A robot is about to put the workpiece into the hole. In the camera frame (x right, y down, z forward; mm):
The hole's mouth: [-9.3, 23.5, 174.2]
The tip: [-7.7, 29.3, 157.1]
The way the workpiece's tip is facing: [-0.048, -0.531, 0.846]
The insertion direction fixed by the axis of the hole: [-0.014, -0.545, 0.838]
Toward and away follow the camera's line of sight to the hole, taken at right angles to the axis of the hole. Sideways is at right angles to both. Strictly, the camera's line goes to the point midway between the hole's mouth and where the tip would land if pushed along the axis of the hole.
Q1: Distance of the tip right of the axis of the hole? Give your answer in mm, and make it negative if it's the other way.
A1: 1.1
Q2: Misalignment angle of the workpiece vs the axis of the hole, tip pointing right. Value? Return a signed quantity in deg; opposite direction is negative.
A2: -2
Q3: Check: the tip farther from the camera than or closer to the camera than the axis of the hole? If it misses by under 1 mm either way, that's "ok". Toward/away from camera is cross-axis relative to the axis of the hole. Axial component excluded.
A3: Closer
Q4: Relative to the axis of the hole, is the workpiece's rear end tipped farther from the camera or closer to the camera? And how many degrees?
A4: 1 degree closer
